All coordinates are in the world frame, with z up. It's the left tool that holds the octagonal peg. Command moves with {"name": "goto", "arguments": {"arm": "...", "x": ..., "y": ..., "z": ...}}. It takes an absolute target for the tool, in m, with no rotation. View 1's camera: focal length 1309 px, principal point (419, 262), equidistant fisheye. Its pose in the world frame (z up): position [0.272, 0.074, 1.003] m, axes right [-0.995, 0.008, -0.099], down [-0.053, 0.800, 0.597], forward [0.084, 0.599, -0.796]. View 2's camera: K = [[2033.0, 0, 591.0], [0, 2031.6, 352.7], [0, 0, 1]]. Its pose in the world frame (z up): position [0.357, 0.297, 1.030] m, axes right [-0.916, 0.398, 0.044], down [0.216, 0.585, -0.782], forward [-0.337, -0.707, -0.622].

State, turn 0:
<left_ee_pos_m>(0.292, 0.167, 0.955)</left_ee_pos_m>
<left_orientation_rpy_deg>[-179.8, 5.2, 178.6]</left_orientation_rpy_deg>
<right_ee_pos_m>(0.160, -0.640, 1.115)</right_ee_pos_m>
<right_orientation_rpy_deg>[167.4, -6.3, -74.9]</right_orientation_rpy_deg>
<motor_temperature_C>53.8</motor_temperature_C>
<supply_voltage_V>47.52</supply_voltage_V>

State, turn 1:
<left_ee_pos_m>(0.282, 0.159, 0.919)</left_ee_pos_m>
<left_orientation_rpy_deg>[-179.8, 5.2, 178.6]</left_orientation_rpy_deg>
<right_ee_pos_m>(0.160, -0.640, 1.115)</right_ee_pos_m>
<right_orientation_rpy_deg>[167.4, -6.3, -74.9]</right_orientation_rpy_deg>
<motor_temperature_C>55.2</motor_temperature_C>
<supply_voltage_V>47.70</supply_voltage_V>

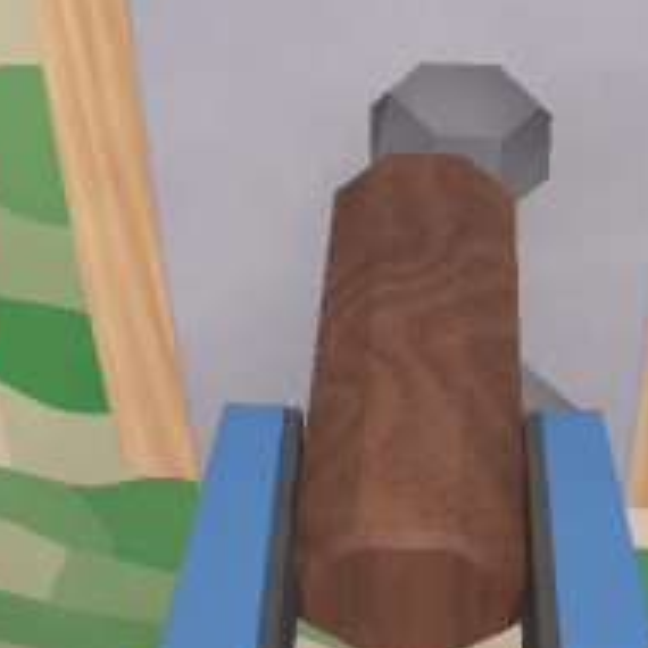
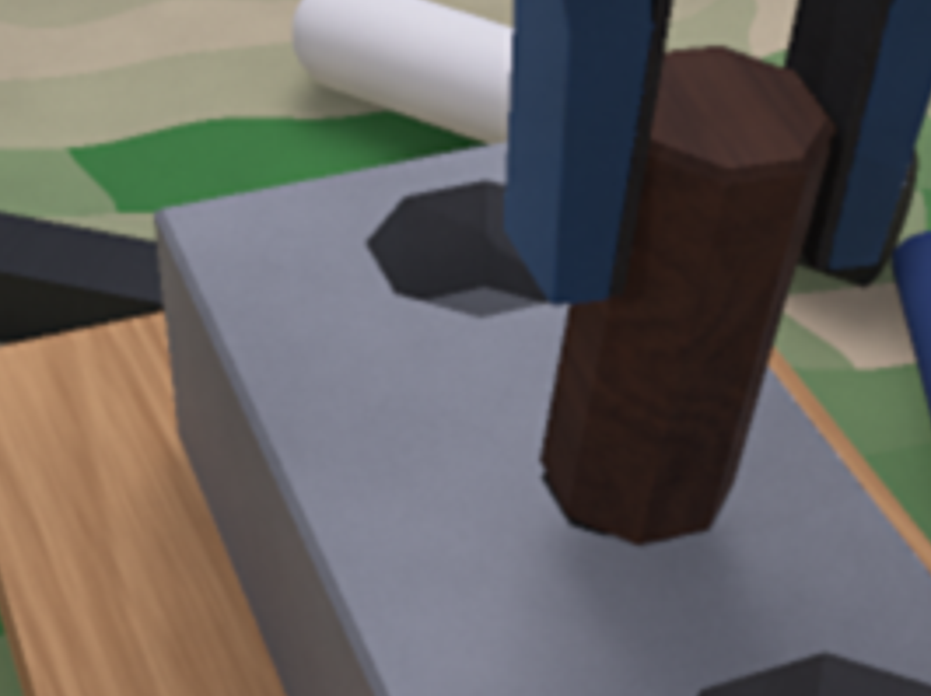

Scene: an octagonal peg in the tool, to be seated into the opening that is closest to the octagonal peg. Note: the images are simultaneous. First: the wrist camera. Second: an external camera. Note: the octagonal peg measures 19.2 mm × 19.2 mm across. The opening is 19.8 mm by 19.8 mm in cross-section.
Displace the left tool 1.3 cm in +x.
{"name": "goto", "arguments": {"arm": "left", "x": 0.295, "y": 0.159, "z": 0.919}}
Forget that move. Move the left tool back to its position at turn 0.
{"name": "goto", "arguments": {"arm": "left", "x": 0.292, "y": 0.167, "z": 0.955}}
